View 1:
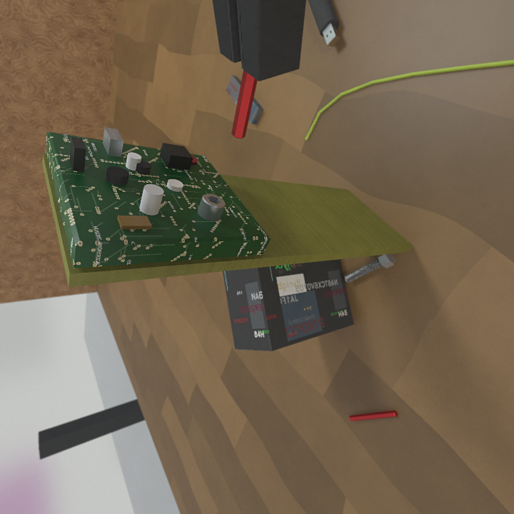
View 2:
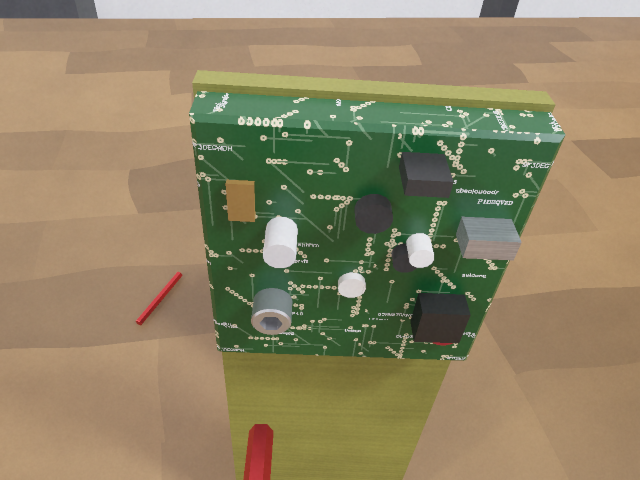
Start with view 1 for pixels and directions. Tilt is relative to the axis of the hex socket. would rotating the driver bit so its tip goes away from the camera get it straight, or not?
no

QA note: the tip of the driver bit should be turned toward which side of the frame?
Left
